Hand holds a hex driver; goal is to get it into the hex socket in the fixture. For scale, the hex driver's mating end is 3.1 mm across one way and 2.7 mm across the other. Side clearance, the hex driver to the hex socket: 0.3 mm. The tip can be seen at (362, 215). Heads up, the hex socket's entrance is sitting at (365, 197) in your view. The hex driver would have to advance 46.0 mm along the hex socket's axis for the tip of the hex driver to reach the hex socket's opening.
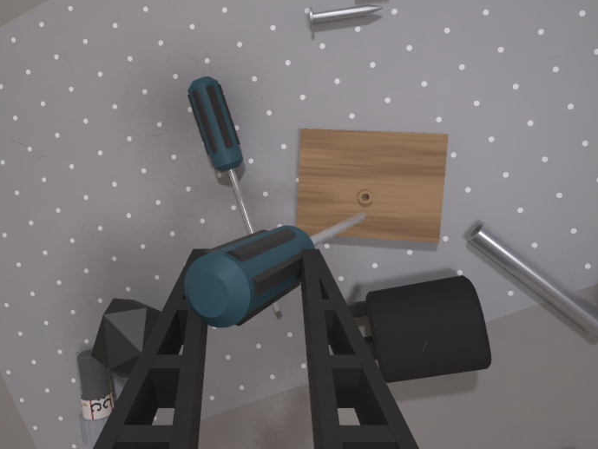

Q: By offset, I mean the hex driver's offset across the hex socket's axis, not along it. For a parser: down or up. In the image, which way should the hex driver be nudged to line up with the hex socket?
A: up
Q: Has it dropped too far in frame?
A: Yes
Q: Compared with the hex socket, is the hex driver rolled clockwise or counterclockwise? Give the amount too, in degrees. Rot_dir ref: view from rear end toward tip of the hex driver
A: Can't tell exactly from this view: probably between 27° clockwise and 8° counterclockwise. I'd look again from closer, or from another side.
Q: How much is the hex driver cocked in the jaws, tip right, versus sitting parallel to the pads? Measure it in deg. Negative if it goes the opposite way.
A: 25
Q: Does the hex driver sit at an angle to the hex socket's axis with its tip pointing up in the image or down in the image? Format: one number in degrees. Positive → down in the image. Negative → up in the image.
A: 1
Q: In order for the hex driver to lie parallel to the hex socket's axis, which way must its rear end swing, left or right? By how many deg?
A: right, 15°
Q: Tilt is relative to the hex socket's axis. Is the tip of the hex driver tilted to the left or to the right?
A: The tip is tilted to the right.
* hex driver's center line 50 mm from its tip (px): (320, 237)
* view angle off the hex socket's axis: 7°
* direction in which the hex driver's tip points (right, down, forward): [0.42, -0.12, 0.90]
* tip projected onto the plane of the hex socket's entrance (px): (361, 200)
